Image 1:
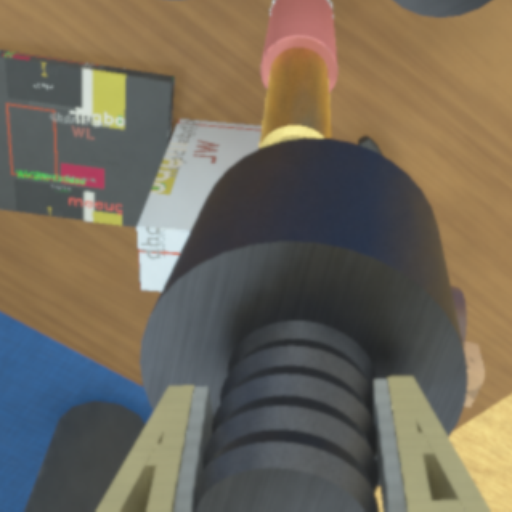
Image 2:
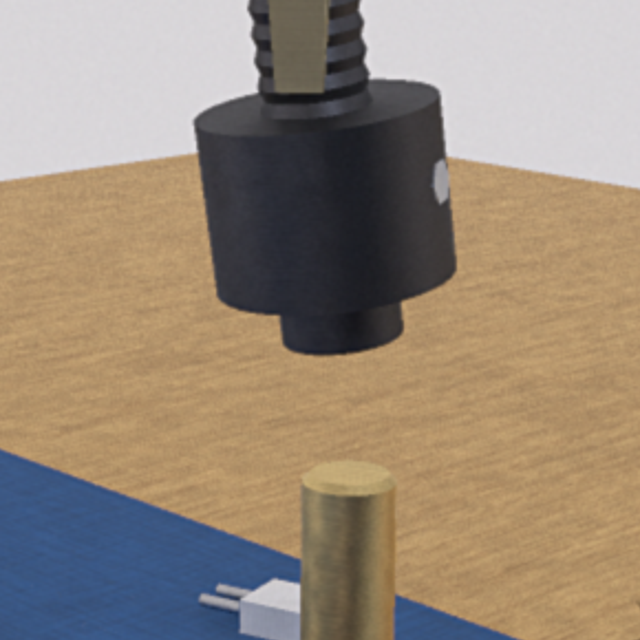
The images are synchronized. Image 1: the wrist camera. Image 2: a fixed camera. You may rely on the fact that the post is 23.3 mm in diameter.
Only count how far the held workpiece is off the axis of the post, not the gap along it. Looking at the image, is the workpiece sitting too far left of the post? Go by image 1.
No

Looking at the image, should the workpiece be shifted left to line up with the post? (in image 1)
Yes

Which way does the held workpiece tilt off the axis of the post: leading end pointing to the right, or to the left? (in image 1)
right

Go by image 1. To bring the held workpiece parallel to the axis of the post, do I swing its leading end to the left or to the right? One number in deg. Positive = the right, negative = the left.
-4

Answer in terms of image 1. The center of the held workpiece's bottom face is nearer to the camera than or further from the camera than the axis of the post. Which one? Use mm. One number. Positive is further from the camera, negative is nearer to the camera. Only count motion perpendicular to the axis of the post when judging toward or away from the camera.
-3.3

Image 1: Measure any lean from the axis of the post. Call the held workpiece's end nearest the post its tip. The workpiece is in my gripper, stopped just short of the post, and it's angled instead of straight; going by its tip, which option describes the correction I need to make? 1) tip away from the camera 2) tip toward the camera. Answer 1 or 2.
2

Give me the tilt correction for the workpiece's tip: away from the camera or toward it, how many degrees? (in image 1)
Toward the camera, 7°

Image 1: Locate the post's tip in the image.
[295, 161]

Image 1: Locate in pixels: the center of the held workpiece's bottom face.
[321, 217]

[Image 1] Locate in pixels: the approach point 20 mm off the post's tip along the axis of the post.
[293, 200]

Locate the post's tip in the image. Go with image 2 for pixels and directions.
[349, 472]

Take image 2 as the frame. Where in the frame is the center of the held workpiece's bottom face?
[343, 336]

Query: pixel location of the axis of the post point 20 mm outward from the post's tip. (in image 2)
[351, 393]

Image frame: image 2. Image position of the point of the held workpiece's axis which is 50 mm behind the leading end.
[319, 134]

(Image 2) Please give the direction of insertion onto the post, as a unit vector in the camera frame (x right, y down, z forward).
[-0.01, 0.96, 0.28]

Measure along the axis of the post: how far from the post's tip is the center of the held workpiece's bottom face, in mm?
32.0 mm

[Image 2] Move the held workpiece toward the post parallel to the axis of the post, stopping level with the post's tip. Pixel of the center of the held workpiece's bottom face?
[340, 462]

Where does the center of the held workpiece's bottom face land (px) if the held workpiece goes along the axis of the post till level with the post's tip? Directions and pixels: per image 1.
[319, 153]

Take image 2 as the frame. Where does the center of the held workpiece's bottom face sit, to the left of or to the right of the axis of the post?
left
